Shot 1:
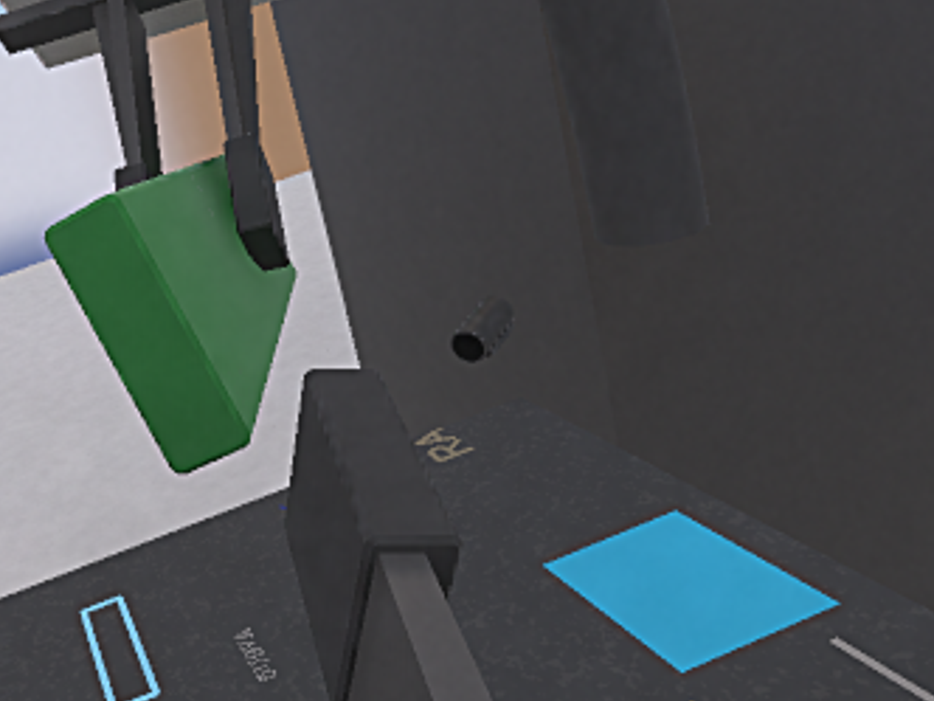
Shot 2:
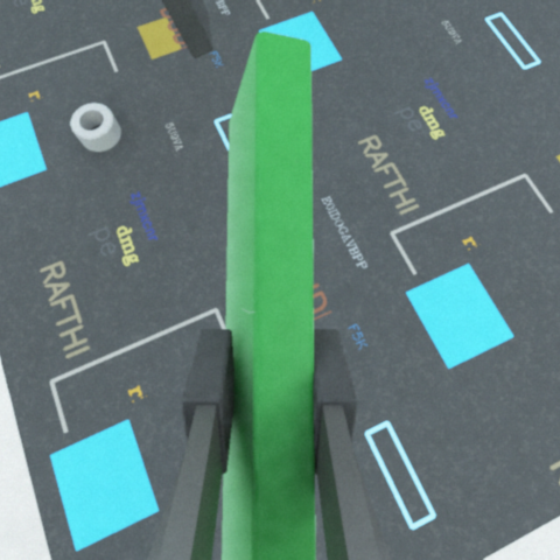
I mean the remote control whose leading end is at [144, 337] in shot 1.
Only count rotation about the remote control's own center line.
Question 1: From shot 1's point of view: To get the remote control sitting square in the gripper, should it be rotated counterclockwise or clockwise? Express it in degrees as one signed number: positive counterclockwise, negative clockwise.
-15
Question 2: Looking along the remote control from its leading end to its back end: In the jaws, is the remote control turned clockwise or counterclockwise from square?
counterclockwise
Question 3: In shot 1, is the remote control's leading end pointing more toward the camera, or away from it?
toward
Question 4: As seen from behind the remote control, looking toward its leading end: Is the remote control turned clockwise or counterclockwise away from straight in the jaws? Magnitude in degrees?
clockwise, 15°
